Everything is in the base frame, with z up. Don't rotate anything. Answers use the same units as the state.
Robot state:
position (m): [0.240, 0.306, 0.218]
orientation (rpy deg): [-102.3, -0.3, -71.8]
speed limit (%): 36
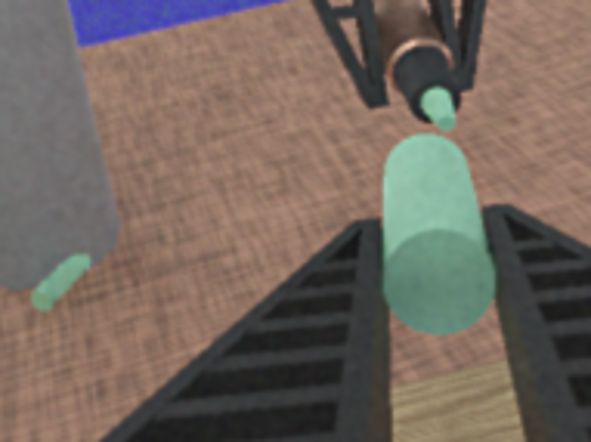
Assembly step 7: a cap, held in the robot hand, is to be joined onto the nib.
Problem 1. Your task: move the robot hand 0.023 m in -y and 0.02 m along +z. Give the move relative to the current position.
[0.000, -0.023, 0.020]
